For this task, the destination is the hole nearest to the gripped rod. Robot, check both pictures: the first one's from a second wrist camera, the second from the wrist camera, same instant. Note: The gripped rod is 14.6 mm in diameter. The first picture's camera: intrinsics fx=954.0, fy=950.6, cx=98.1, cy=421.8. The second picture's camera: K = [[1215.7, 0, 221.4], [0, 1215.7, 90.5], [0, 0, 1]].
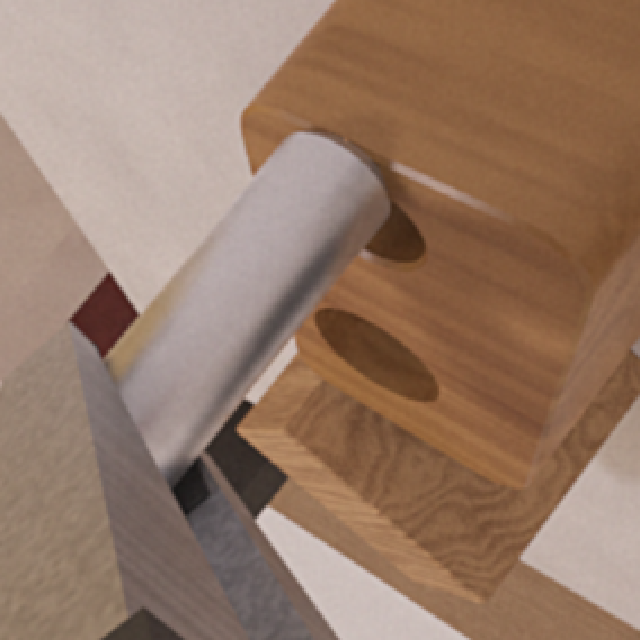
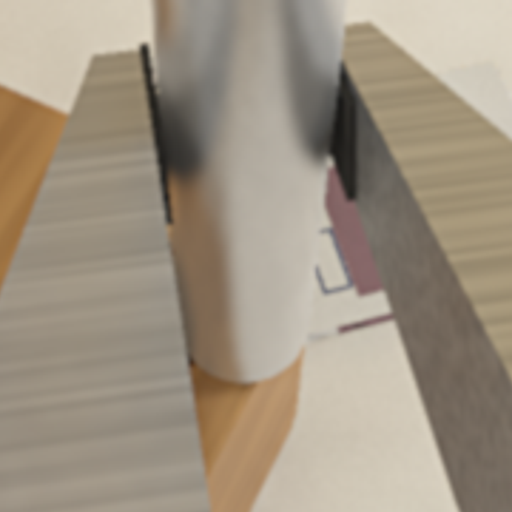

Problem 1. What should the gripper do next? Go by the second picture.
Shift the gripped rod 9.7 mm left and 3.8 mm farther from the camera. Then slide it straight in.
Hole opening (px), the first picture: [362, 222]
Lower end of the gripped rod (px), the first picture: [345, 167]
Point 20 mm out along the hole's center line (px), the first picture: [263, 346]
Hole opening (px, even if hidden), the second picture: [156, 302]
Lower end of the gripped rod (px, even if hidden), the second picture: [243, 327]
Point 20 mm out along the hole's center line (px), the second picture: [146, 215]
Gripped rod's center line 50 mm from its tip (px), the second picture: [247, 62]
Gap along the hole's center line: 0.2 mm
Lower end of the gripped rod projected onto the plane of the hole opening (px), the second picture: [243, 327]
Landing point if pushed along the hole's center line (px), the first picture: [345, 166]
